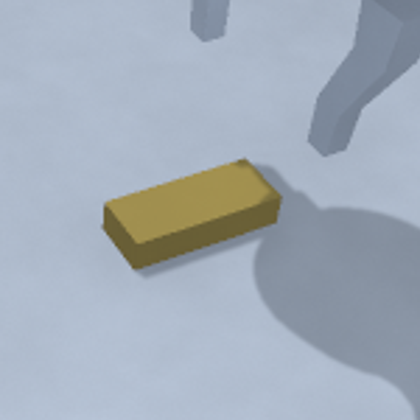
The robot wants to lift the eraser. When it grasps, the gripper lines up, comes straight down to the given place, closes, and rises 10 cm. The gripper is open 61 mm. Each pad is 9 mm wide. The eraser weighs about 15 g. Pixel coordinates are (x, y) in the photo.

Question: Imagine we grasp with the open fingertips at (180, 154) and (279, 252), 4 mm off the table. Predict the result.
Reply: It's held firmly, and lifts cleanly.
